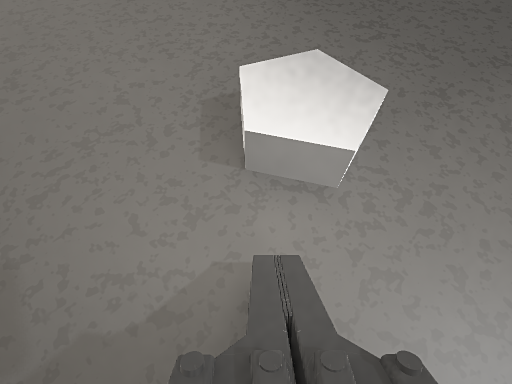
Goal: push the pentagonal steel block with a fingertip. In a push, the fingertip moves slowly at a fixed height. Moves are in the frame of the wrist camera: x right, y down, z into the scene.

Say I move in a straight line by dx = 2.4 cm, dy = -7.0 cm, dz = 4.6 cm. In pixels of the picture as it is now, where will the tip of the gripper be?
[312, 126]

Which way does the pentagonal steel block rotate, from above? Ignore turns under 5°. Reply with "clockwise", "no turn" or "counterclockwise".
counterclockwise
